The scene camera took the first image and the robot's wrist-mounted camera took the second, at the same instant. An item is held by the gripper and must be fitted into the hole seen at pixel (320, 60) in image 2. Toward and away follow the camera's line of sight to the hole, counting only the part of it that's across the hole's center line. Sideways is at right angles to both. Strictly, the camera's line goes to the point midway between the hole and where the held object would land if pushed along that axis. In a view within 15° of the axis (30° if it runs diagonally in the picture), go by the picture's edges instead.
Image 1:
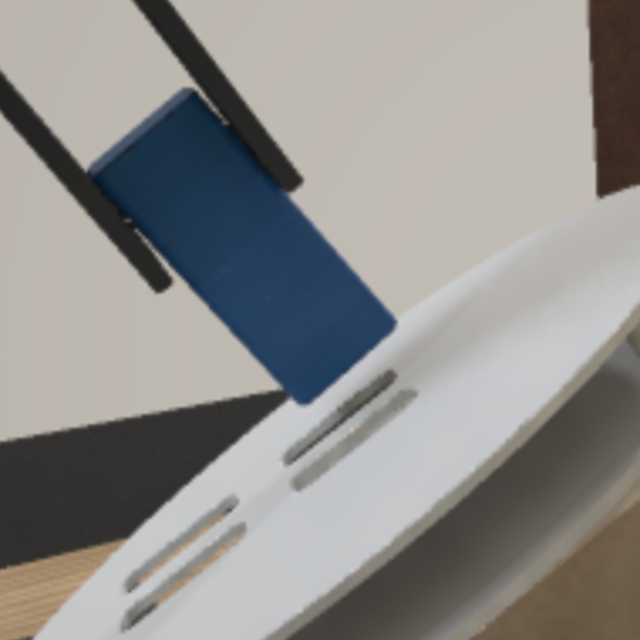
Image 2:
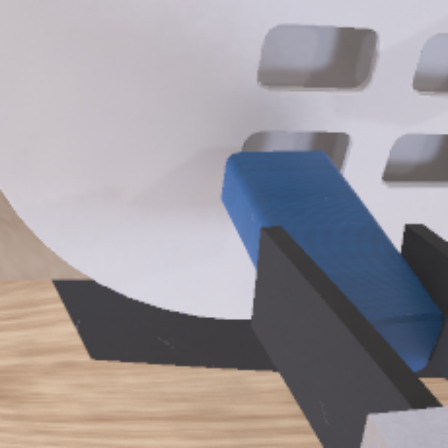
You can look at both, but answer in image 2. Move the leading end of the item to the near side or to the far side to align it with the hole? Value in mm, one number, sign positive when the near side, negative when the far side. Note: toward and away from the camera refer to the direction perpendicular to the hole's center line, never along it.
+21
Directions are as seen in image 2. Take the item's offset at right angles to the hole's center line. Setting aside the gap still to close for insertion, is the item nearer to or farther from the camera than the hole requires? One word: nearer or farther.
farther
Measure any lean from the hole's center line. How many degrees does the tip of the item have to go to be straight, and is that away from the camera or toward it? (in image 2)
5°, toward the camera
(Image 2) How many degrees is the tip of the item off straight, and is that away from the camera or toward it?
5°, away from the camera
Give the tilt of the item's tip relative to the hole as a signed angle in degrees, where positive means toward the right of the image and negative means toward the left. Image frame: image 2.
-7°
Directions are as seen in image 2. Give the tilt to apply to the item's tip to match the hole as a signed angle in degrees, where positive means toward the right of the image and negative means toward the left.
+7°
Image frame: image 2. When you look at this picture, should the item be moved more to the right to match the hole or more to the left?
right
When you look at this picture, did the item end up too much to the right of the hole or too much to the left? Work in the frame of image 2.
left
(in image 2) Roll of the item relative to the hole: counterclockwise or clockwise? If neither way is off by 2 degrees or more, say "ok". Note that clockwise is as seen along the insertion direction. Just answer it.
ok
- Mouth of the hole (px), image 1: [353, 438]
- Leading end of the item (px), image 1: [346, 360]
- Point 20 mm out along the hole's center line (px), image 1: [295, 367]
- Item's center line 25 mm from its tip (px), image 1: [275, 281]
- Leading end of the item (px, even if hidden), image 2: [273, 176]
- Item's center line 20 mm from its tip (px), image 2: [299, 217]
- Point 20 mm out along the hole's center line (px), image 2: [345, 103]
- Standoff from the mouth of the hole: 10 mm
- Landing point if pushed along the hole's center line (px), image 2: [265, 155]
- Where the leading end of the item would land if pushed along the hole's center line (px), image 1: [371, 392]
